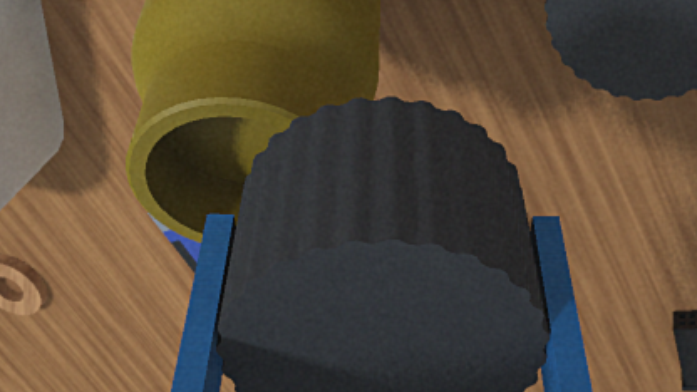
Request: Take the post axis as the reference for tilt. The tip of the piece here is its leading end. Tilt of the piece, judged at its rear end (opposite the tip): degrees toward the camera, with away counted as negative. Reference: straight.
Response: 4°
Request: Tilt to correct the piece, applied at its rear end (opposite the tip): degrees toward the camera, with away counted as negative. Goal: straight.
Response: -4°
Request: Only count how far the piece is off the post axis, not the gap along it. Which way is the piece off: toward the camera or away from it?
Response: Toward the camera, 9.6 mm.
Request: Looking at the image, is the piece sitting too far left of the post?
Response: No
